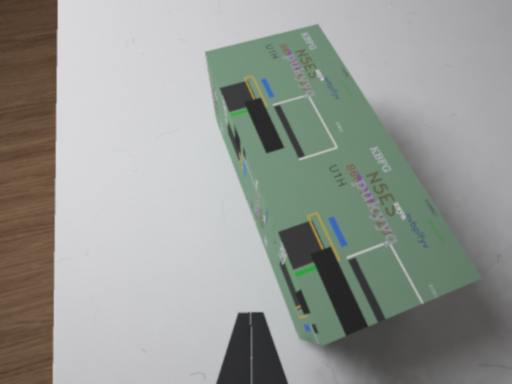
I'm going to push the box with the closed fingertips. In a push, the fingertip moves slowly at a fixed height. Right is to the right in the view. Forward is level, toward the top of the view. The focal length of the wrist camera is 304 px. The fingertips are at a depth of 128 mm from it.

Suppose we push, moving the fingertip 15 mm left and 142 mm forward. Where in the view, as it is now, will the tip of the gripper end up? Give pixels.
[227, 70]

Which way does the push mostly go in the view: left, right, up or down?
up

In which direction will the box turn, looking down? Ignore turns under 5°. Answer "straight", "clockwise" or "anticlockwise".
clockwise

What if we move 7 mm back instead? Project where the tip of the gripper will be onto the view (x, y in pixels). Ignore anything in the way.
[250, 344]

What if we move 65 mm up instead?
[250, 321]

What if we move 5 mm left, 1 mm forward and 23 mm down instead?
[241, 321]

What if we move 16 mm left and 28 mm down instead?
[218, 324]

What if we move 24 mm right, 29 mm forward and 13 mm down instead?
[299, 261]

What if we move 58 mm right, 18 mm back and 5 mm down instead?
[390, 371]

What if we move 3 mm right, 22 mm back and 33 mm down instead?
[257, 374]

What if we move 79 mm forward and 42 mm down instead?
[251, 192]
